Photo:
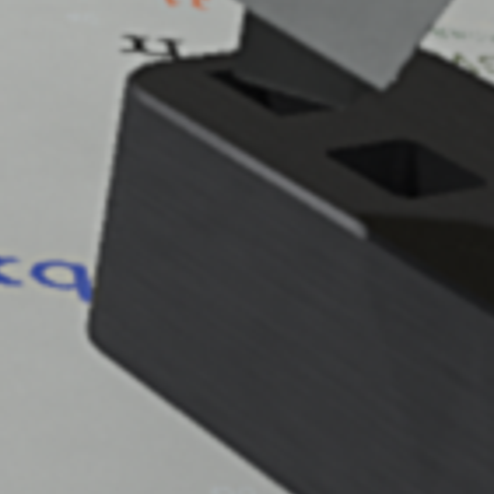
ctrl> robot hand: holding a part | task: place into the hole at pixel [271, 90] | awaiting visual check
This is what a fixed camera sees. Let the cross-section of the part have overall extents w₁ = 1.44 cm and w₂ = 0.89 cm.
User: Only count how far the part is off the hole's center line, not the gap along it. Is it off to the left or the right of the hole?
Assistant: right
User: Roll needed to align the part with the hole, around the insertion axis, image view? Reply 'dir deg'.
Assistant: cw 27
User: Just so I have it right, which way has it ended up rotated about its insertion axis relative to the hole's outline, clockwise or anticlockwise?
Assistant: Anticlockwise
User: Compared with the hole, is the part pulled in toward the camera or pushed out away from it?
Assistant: Pulled in
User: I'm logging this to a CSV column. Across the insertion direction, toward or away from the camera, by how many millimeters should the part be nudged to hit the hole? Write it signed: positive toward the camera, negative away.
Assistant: -45
